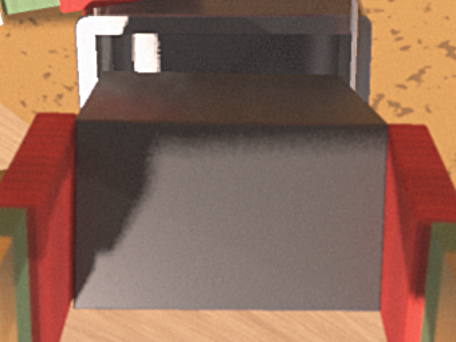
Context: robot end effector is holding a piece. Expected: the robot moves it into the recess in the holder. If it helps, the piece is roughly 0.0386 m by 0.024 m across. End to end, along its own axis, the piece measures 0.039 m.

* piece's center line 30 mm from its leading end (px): [227, 197]
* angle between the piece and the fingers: 12.7°
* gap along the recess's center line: 7.4 mm
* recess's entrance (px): [223, 113]
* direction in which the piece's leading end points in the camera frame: [-0.03, -0.09, 1.00]
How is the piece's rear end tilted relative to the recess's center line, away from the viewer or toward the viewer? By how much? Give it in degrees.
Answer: toward, 11.8°
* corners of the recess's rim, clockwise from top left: [94, 34], [351, 34], [346, 188], [102, 187]
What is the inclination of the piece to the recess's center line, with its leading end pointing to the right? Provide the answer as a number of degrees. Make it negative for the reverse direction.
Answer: -2.8
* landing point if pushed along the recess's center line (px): [220, 126]
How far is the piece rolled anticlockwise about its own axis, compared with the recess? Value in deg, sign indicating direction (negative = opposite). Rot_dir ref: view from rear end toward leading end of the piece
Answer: -1.9
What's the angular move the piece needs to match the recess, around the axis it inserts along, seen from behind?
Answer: 1.9 degrees counterclockwise
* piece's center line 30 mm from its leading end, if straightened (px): [213, 240]
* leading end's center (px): [219, 144]
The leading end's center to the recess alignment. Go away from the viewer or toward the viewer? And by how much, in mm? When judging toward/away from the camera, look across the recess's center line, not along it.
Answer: toward, 2.5 mm
